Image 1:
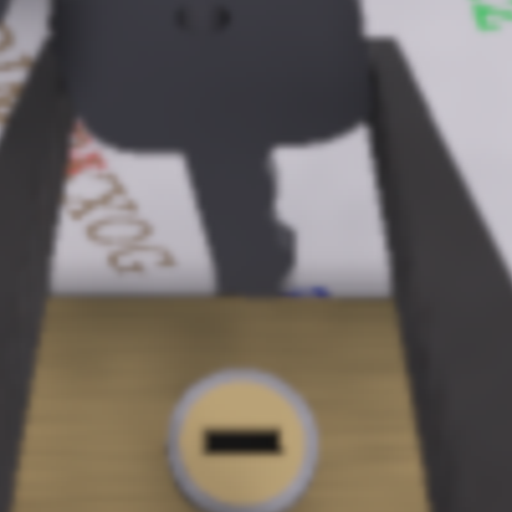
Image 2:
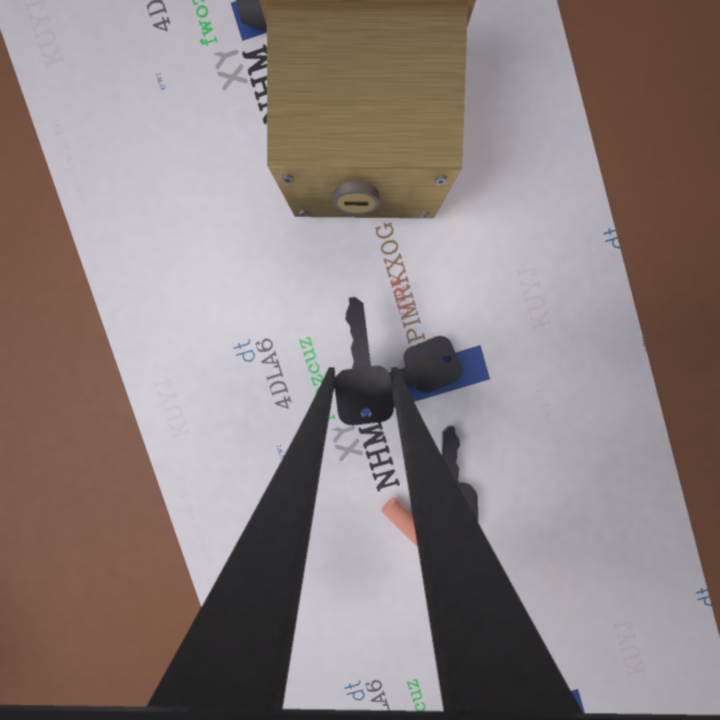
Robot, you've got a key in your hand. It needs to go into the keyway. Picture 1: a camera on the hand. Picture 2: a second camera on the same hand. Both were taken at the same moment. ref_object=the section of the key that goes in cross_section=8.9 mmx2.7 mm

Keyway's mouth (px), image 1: (242, 441)
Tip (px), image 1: (265, 287)
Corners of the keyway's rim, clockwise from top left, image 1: (202, 427), (282, 428), (283, 456), (202, 455)
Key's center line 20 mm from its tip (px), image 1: (243, 186)
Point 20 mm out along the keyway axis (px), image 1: (248, 375)
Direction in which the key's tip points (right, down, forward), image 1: [0.13, 0.60, 0.79]
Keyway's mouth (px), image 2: (356, 203)
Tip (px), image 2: (352, 297)
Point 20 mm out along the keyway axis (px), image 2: (355, 255)
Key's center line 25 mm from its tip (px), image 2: (359, 358)
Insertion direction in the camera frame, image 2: [0.02, -1.00, -0.05]
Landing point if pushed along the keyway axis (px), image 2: (353, 206)
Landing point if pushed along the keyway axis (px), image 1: (252, 419)
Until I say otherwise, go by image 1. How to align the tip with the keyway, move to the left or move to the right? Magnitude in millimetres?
1.0 mm left
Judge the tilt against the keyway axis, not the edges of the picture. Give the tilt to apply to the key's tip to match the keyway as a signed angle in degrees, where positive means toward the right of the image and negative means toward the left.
-8.0°
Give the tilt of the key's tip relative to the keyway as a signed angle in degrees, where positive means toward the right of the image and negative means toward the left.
+8.0°
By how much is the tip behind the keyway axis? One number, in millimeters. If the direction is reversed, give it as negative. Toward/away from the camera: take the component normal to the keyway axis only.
+2.8
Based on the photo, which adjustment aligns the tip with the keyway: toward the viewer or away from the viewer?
Toward
